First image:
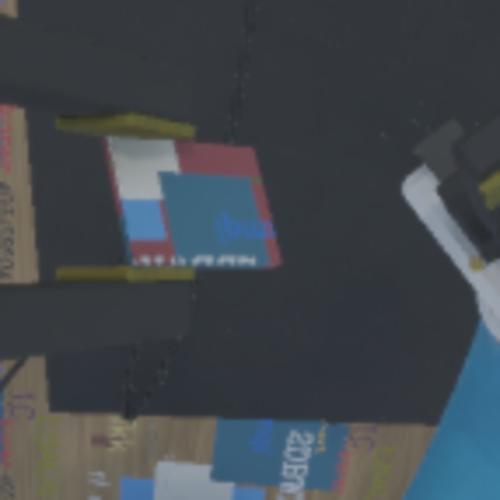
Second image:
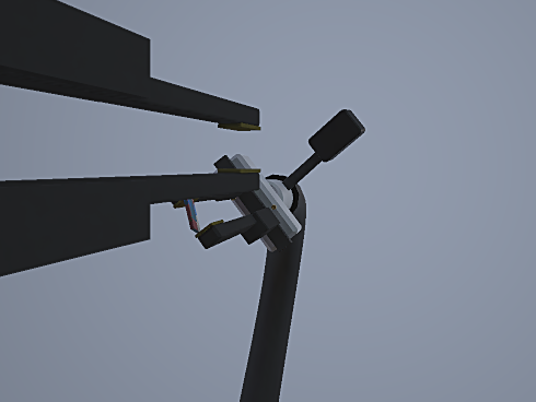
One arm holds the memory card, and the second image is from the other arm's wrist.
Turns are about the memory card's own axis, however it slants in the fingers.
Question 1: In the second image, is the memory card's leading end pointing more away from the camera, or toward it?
Toward

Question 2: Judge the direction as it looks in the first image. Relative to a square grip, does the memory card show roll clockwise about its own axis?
No
